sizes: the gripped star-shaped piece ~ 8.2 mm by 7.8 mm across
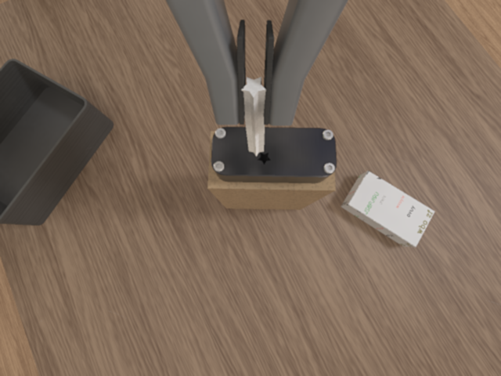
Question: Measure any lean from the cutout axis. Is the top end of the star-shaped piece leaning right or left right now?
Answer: Left

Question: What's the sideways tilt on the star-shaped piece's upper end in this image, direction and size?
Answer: Left, 2°

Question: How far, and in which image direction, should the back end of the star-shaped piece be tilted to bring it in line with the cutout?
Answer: 2° to the right

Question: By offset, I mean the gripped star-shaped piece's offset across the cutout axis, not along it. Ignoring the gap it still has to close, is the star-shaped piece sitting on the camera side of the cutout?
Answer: Yes

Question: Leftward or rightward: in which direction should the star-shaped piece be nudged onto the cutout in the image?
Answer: Rightward

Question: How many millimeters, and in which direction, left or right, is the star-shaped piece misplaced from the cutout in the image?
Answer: 5 mm, left

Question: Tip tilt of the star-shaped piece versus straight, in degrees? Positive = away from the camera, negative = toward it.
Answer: -2°

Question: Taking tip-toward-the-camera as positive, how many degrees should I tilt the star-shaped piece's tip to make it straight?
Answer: -2 degrees
